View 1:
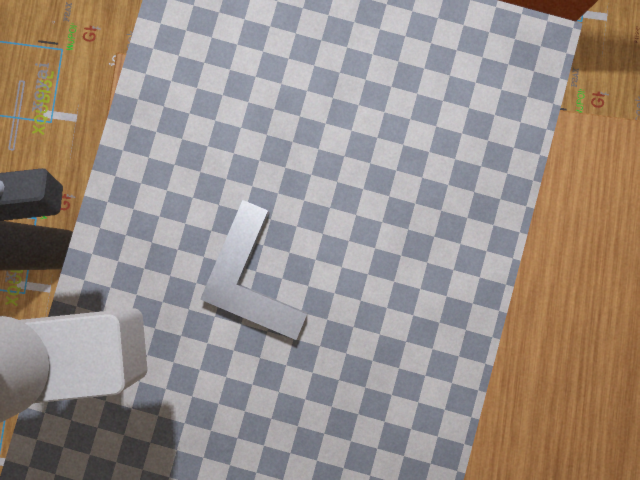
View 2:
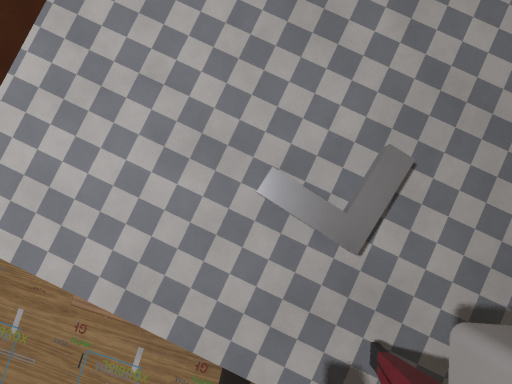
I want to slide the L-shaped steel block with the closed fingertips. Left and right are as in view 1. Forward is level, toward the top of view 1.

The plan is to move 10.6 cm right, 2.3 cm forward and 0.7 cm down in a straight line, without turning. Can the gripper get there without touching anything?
No
